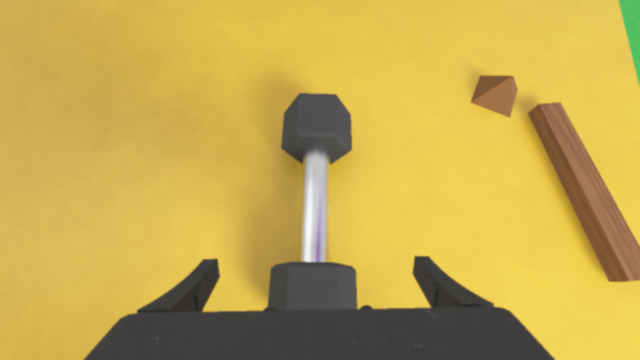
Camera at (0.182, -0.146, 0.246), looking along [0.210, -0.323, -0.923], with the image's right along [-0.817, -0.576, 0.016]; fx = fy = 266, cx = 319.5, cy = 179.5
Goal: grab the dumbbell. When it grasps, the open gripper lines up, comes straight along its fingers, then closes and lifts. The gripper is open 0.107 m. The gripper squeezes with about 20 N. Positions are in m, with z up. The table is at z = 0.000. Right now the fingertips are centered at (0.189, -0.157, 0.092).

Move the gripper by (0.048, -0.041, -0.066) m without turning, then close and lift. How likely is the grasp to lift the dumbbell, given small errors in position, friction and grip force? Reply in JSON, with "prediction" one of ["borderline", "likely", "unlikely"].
{"prediction": "borderline"}
